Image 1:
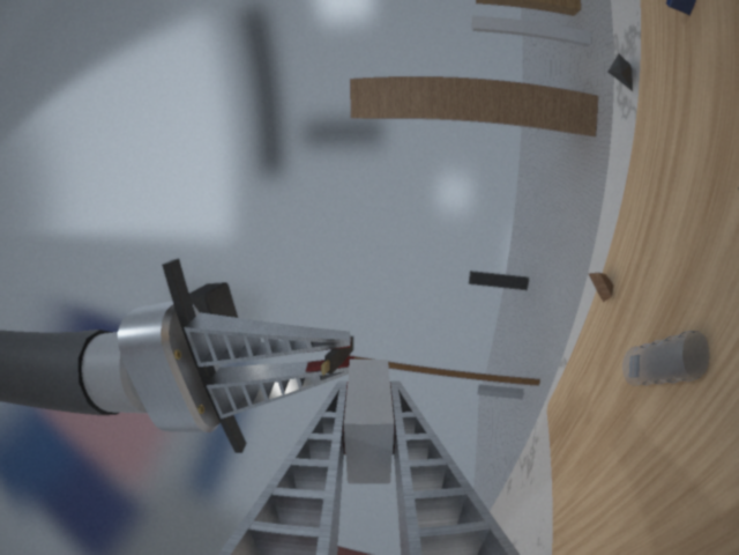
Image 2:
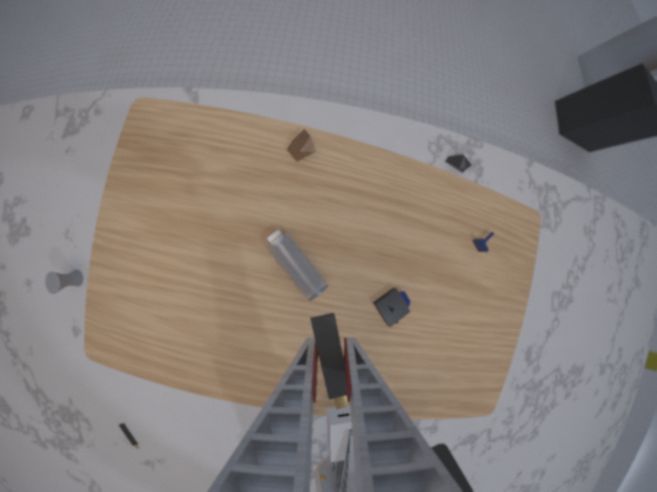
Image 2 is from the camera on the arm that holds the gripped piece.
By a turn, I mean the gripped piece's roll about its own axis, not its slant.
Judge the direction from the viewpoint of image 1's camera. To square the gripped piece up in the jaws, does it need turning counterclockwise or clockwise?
Counterclockwise
